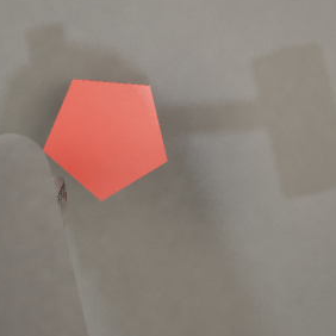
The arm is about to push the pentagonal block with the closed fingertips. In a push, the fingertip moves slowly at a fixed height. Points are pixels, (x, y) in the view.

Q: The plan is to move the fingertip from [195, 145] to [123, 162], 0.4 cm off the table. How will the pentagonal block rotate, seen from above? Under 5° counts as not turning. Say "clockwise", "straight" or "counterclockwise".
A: clockwise

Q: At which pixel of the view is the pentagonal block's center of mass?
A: [108, 128]
